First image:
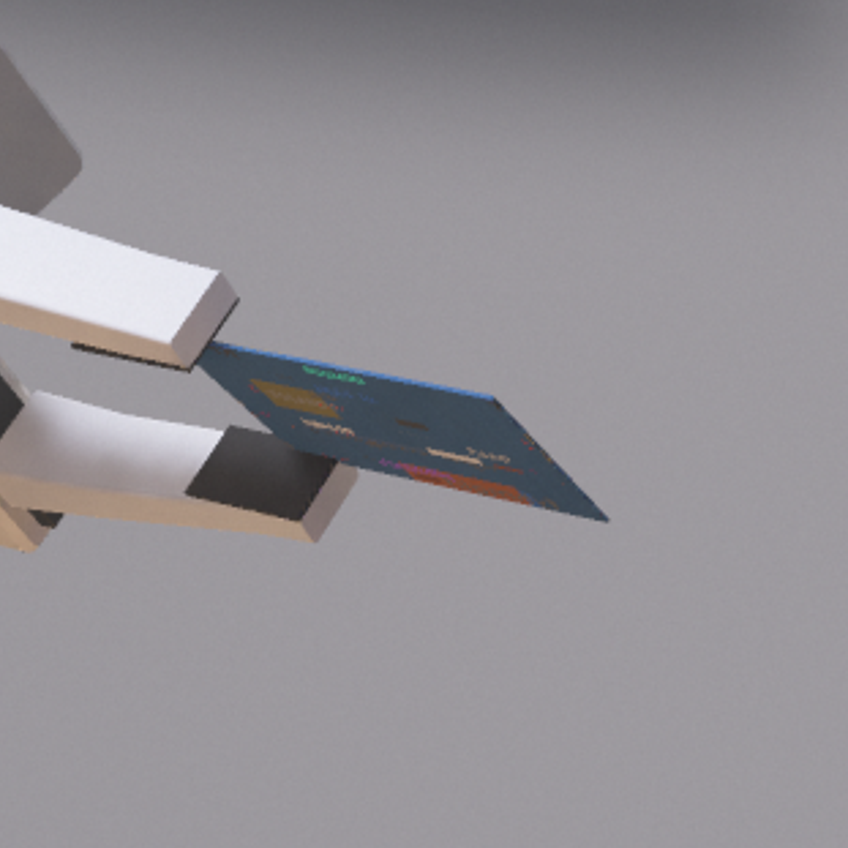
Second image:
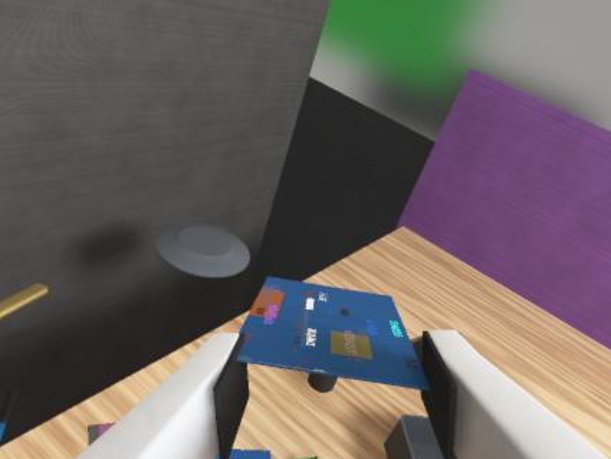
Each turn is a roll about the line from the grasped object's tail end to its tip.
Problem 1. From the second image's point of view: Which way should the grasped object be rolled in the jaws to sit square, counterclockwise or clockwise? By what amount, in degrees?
Counterclockwise, 10°
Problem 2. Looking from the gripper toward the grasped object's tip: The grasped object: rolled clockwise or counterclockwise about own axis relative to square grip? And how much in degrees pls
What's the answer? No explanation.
Clockwise, 10°
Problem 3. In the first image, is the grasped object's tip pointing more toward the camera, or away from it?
Toward
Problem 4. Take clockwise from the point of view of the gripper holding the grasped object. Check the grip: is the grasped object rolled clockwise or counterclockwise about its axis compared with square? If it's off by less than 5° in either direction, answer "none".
Clockwise
